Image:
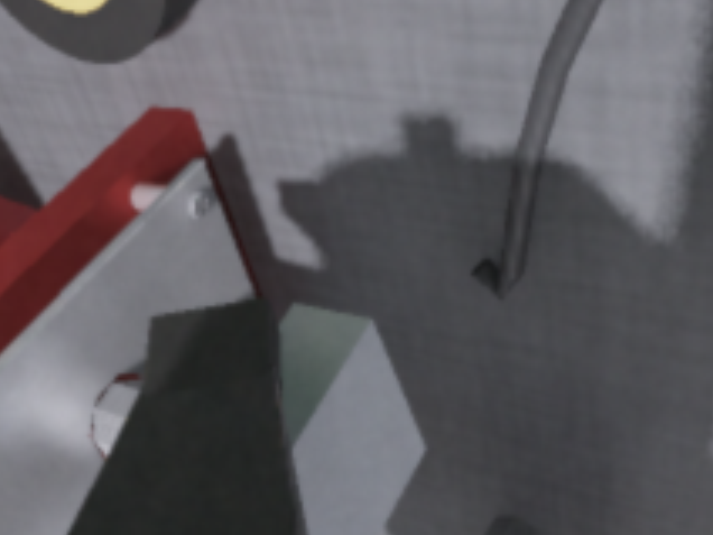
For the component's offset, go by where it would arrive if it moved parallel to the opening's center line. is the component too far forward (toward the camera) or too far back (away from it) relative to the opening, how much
too far forward, 2 mm

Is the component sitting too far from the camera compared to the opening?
No

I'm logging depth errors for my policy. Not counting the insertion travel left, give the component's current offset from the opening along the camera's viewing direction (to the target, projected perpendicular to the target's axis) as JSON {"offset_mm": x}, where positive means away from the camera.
{"offset_mm": -2}
